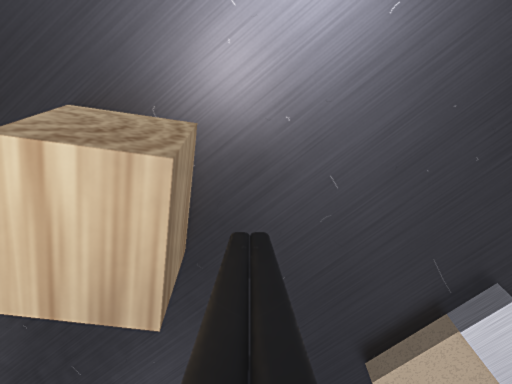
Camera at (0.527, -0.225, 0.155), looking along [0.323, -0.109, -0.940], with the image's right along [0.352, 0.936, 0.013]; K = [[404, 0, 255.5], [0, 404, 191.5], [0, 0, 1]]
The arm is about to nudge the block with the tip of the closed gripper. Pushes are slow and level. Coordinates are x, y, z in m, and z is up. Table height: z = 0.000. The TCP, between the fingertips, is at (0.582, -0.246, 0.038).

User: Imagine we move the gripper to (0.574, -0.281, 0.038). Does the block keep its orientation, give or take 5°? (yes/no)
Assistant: no

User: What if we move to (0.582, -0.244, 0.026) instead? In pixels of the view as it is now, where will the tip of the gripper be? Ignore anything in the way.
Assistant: (255, 222)

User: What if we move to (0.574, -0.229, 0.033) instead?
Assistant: (289, 196)

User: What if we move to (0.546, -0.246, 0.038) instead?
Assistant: (205, 136)
